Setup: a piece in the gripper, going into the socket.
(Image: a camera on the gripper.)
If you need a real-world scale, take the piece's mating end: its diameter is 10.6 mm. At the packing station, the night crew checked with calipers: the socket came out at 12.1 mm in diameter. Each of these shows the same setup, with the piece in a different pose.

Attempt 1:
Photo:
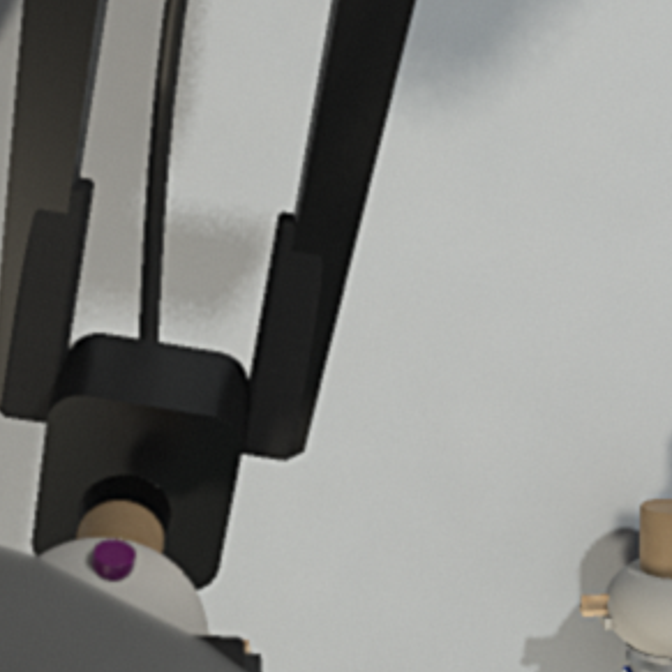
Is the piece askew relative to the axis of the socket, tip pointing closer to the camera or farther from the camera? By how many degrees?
Farther, 2 deg
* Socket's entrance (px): (126, 514)

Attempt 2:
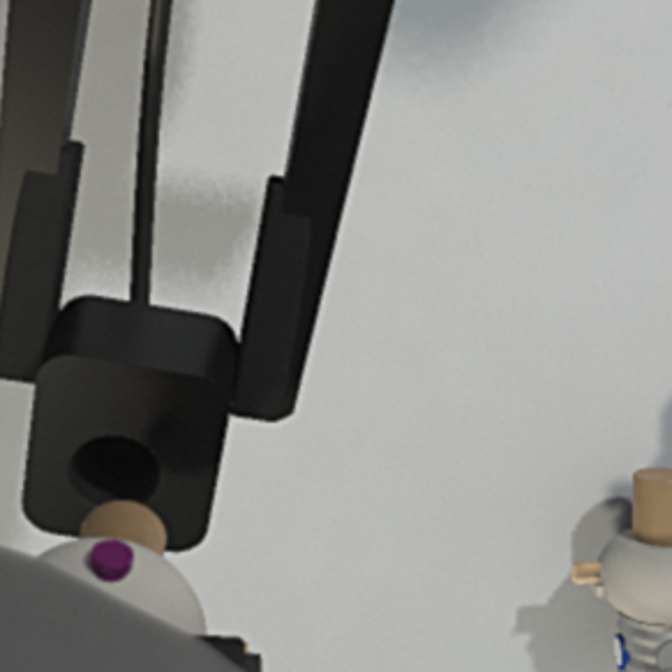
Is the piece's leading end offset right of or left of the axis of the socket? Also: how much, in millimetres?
Right, 2.8 mm
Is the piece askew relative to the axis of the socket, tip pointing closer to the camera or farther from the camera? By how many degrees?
Farther, 2 deg
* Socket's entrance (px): (115, 474)

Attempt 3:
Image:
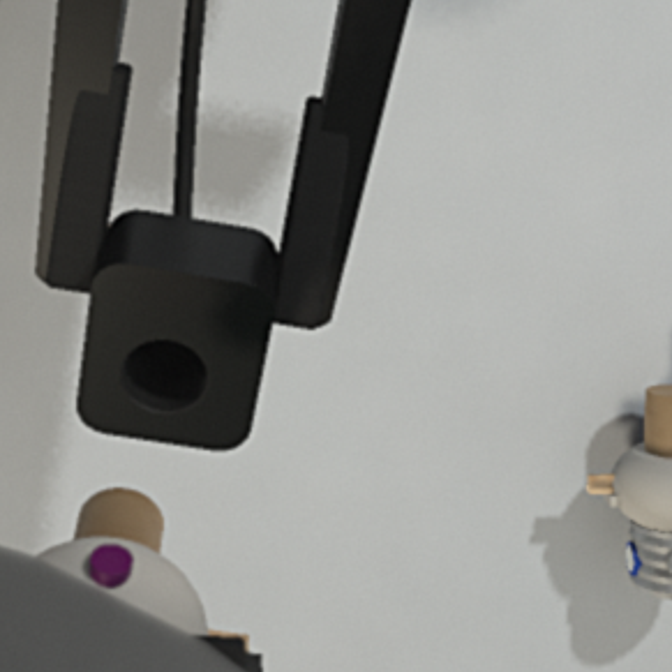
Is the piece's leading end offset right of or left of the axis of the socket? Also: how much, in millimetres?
Left, 2.1 mm
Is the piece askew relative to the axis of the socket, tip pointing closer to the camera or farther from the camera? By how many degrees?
Closer, 2 deg
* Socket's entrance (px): (164, 376)

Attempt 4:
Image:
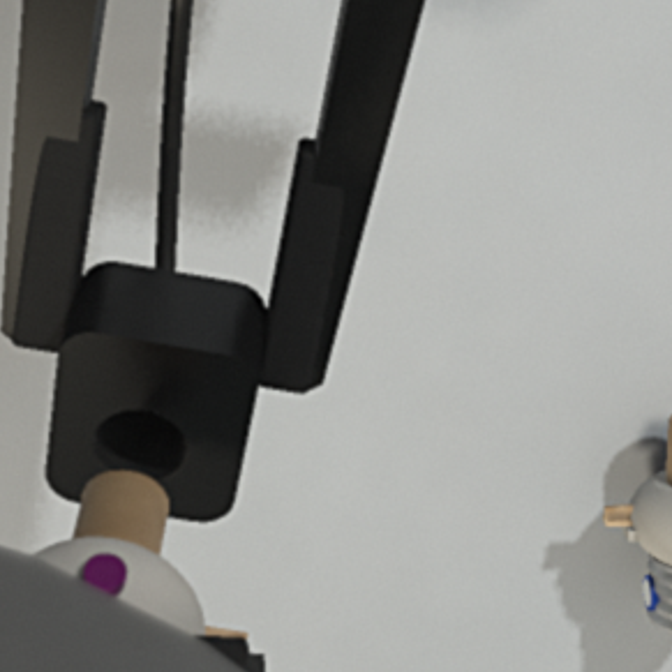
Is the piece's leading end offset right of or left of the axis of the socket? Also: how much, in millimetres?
Left, 0.3 mm
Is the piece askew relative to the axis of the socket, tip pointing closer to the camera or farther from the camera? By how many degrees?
Closer, 7 deg
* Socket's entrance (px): (139, 447)

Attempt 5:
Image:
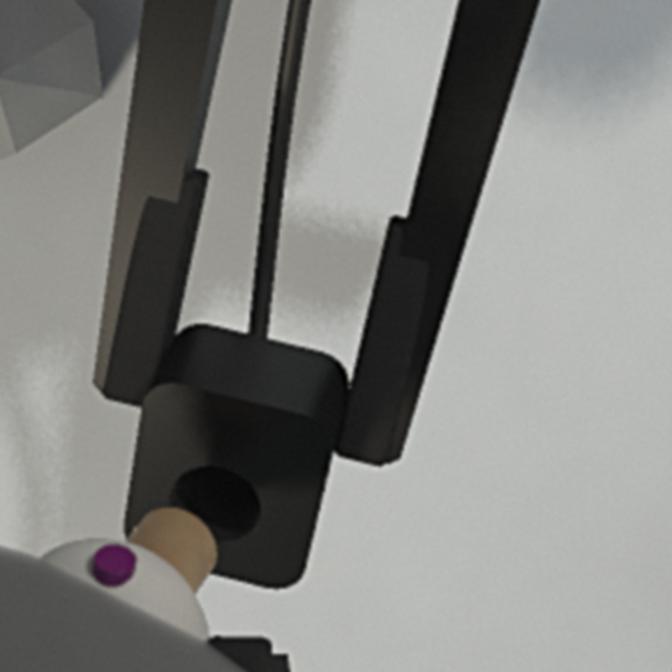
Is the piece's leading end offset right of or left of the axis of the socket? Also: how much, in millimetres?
Left, 2.8 mm
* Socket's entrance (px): (215, 505)

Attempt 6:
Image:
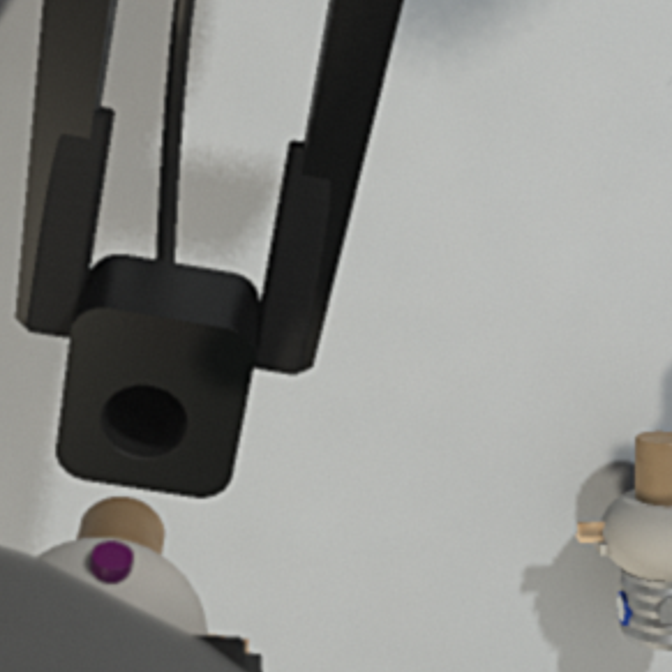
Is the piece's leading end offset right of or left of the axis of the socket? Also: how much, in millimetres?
0.0 mm
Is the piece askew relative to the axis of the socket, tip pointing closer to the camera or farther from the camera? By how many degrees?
0 deg
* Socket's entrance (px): (144, 422)

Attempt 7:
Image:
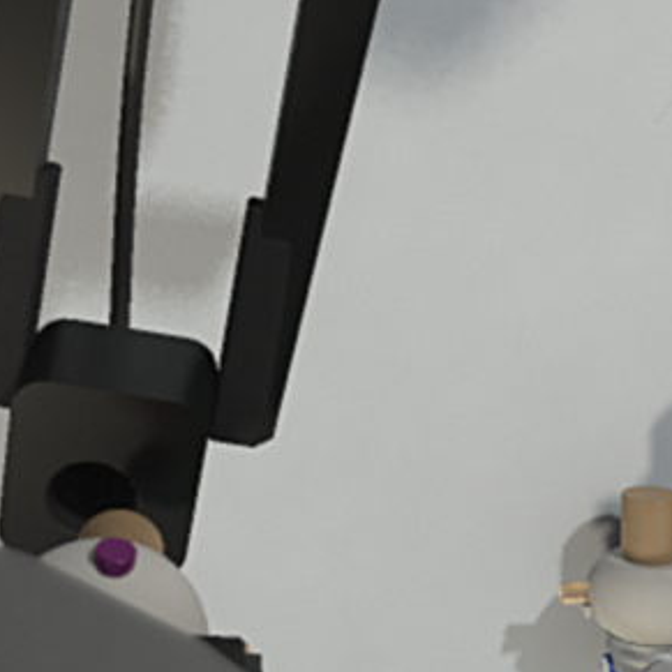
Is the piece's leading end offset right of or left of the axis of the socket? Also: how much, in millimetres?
Right, 4.8 mm
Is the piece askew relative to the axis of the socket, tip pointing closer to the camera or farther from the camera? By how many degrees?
Farther, 6 deg
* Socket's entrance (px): (91, 500)

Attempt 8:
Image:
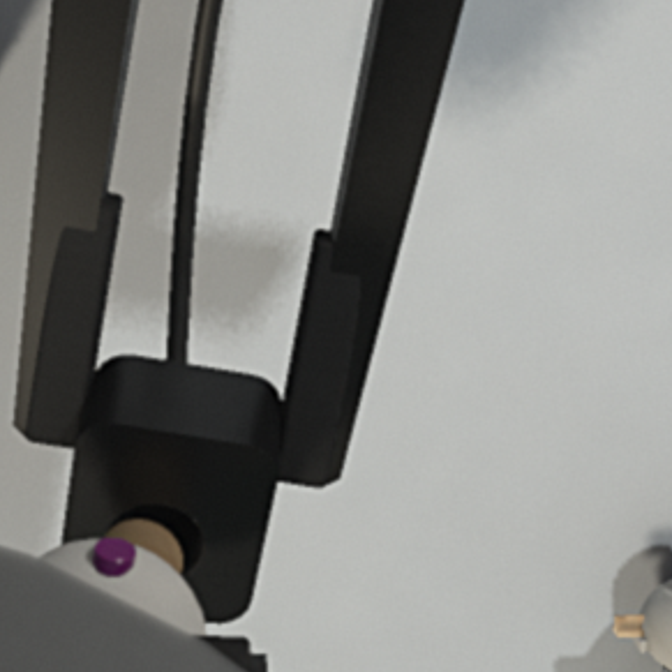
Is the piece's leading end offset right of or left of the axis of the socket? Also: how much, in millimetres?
Left, 1.4 mm
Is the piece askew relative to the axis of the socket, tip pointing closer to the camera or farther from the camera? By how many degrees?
Farther, 8 deg
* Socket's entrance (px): (155, 544)
